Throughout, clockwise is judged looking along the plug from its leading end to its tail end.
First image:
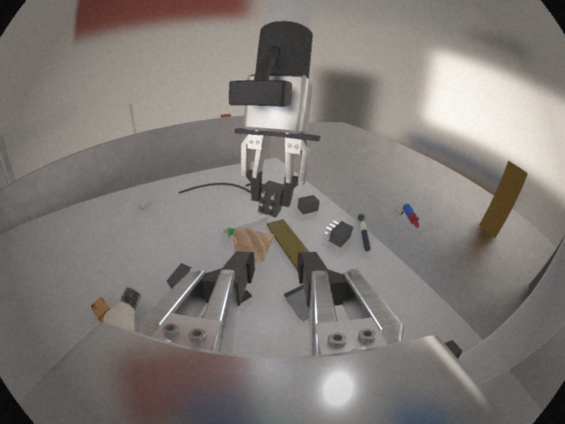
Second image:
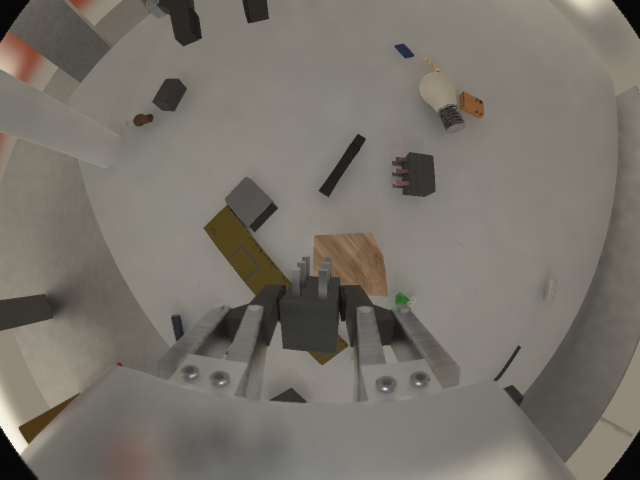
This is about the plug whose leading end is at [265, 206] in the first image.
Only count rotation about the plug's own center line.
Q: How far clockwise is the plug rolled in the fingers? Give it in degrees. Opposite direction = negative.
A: 7
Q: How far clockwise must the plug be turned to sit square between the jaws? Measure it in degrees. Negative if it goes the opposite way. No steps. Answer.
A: -7
